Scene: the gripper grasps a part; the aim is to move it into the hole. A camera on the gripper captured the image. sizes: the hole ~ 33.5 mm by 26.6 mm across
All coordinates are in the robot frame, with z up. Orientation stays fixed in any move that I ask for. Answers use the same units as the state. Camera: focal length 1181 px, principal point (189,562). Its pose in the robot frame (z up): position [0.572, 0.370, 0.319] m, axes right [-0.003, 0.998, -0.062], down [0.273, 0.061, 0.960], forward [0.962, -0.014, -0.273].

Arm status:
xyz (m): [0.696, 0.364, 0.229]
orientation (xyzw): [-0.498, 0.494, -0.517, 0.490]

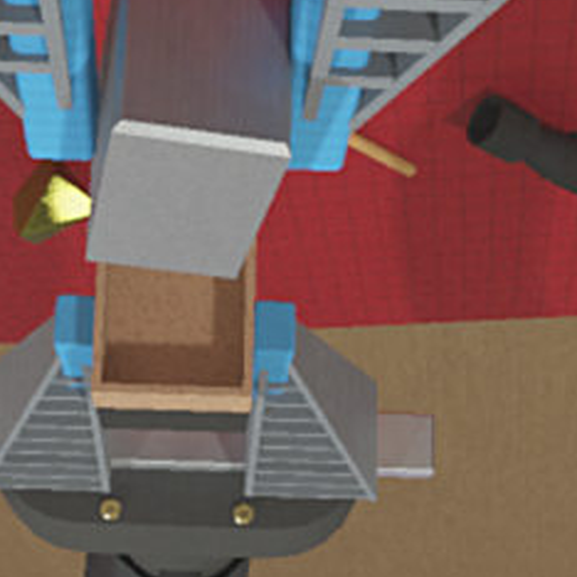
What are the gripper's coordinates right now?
[0.696, 0.364, 0.229]

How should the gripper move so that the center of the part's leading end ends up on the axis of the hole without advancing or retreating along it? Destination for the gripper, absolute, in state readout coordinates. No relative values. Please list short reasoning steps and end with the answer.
Now at [0.696, 0.364, 0.229]
Move by [-0.001, -0.001, -0.013]
x: 0.696 - 0.001 = 0.695
y: 0.364 - 0.001 = 0.363
z: 0.229 - 0.013 = 0.216
So: [0.695, 0.363, 0.216]
